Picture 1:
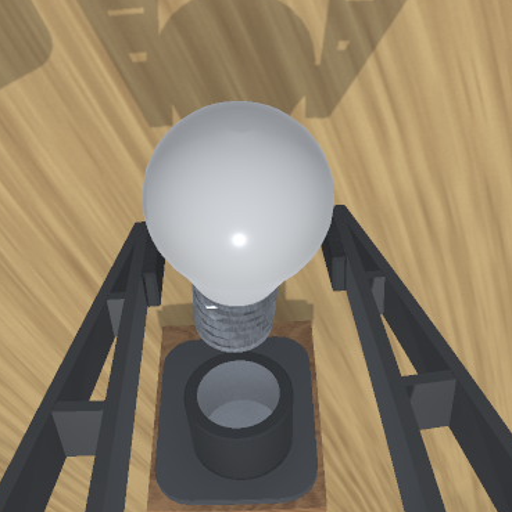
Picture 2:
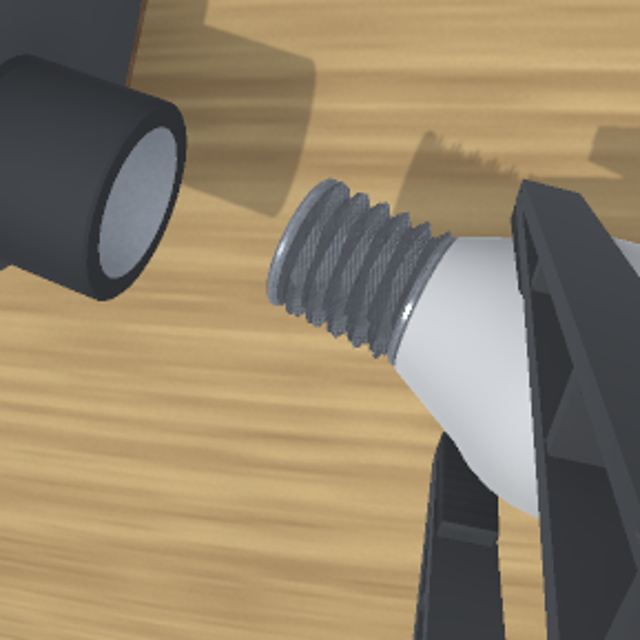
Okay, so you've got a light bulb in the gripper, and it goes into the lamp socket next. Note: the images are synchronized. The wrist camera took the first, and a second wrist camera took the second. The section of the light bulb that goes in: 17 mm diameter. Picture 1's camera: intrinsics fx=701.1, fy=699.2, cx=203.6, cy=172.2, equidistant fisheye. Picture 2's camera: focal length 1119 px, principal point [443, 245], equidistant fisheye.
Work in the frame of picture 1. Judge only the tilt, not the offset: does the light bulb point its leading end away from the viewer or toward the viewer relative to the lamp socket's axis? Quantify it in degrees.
Away, 5°
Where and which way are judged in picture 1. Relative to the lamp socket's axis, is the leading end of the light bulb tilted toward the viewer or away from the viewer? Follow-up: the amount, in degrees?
Away, 5°
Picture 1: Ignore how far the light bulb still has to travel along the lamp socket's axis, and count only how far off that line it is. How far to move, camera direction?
6 mm toward the camera.
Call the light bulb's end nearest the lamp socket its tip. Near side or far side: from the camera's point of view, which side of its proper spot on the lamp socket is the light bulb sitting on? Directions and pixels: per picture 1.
Far side
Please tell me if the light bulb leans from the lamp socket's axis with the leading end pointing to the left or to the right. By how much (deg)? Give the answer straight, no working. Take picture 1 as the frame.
Left, 4°
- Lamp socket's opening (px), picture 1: [238, 393]
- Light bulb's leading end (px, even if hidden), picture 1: [233, 321]
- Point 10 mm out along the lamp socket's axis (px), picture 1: [235, 367]
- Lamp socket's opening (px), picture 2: [139, 203]
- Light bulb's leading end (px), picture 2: [300, 240]
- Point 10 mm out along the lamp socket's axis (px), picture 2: [215, 232]
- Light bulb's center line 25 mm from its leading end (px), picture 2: [492, 334]
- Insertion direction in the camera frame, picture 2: [-0.94, -0.33, 0.11]
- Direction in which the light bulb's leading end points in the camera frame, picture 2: [-0.89, -0.43, 0.15]
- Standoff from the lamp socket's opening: 18 mm
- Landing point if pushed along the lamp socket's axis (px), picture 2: [162, 189]
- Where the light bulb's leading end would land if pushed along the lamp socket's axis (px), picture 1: [238, 371]
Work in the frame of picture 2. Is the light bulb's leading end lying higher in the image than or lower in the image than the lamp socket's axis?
Higher
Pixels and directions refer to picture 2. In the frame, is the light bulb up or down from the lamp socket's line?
It's up from the line in the frame.
